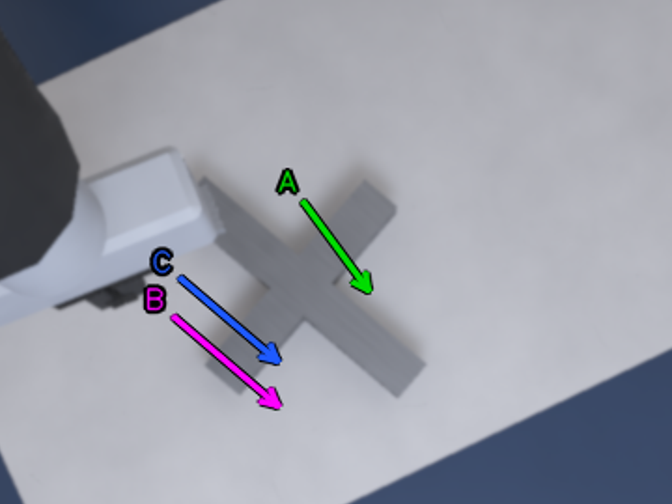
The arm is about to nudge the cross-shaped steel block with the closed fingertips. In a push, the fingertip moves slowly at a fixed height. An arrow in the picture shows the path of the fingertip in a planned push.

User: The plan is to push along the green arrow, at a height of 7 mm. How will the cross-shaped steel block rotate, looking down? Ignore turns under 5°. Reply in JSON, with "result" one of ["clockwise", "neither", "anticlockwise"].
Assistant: {"result": "clockwise"}
